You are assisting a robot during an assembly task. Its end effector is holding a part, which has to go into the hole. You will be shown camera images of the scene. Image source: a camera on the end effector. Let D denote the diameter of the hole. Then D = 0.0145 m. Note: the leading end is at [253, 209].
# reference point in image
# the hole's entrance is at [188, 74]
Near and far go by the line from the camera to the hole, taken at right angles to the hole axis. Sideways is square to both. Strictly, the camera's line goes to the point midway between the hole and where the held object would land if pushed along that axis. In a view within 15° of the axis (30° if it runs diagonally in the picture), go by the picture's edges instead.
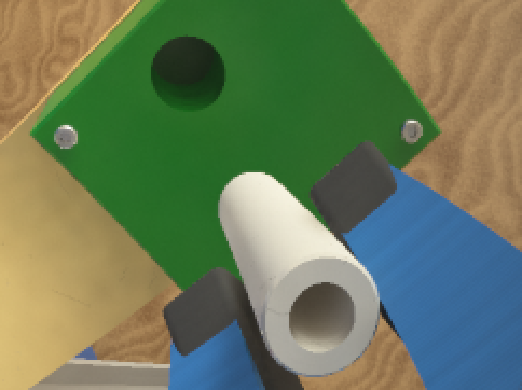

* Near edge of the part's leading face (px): [243, 173]
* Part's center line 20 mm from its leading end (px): [273, 239]
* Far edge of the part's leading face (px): [263, 243]

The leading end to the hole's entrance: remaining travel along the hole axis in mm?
Hard to tell when looking along the axis: probably 27 to 41 mm. A side view would settle it.
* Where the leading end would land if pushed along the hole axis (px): [234, 152]
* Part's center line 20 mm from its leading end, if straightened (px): [271, 268]

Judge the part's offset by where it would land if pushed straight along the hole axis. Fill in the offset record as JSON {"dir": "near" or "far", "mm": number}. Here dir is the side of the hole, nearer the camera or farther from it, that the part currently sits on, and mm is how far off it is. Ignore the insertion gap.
{"dir": "far", "mm": 17.1}

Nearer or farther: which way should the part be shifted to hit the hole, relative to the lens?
Nearer

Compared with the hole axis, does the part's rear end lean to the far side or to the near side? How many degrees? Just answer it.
Near side, 11 degrees
